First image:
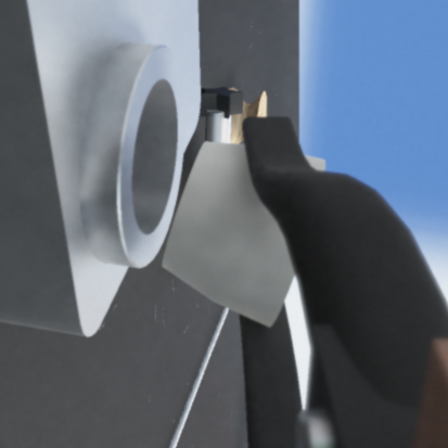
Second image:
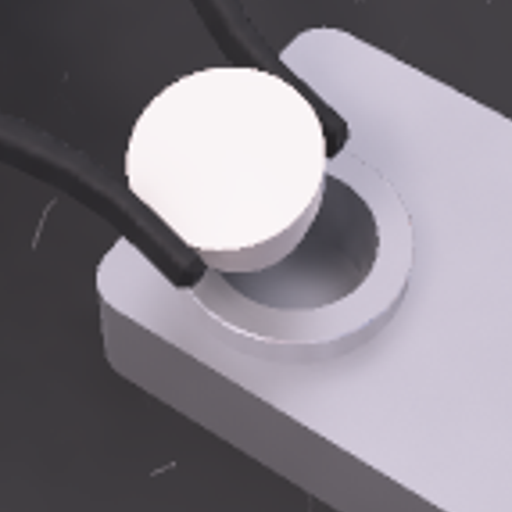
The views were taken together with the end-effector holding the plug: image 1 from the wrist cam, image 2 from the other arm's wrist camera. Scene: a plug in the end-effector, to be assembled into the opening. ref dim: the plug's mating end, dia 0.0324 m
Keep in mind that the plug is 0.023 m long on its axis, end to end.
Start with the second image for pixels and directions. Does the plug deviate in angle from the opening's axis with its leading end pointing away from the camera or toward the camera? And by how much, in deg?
Away, 13°
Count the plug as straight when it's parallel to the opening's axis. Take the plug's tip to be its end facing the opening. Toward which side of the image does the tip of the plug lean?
Right
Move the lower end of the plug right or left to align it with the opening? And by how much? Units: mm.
Right, 10.0 mm
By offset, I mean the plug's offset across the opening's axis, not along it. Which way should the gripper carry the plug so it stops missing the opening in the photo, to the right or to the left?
It should carry it to the right.
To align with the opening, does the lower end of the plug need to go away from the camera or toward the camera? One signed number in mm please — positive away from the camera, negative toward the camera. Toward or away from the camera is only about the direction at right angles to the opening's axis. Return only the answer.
-0.7
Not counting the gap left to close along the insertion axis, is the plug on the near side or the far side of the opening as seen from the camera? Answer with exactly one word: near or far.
far
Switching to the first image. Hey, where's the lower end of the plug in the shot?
(184, 203)
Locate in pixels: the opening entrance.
(157, 156)
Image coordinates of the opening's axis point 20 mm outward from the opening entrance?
(251, 167)
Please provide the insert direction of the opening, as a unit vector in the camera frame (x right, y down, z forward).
[-0.97, -0.10, 0.23]
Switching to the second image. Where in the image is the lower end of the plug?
(242, 206)
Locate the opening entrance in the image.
(293, 236)
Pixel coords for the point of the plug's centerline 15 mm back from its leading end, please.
(231, 174)
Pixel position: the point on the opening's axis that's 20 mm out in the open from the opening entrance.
(299, 175)
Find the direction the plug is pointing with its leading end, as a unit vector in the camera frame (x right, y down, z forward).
[0.14, 0.30, 0.94]
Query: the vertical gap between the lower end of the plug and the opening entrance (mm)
8.1 mm
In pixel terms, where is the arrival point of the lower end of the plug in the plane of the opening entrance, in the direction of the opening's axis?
(241, 229)
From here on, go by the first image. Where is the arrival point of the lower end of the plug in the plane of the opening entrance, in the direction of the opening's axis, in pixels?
(145, 199)
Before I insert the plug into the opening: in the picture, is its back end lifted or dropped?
Dropped
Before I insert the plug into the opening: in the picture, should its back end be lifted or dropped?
Lifted
